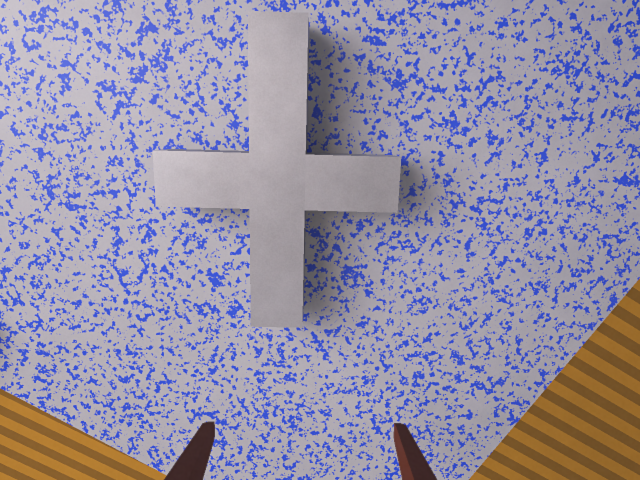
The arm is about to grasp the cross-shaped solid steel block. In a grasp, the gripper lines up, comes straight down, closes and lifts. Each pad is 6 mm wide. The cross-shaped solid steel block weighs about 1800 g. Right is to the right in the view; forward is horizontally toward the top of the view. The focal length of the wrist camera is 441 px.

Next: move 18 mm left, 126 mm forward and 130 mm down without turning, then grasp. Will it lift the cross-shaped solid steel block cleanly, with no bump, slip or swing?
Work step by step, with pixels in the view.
Open fingertips: (223, 57) and (326, 58)
Their height above the table: 14 mm
Way in: clear.
The fingers overlap it by 16 mm from their tips.
Width at the pads: 28 mm
Once gripped, the pads press on it head-on.
Weight: about 1800 g
Center of mass: (279, 179), 63 mm horizontally from the middle of where it's gripped
That's more twist than the pads can resist.
Answer: No

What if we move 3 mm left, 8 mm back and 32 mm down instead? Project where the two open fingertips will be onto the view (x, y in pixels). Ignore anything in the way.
(227, 391) and (370, 393)

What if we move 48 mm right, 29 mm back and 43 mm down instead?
(358, 422) and (489, 423)

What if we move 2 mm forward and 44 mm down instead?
(239, 353) and (375, 354)

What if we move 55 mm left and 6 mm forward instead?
(27, 410) and (209, 411)

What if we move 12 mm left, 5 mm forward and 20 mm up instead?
(149, 462) and (361, 464)
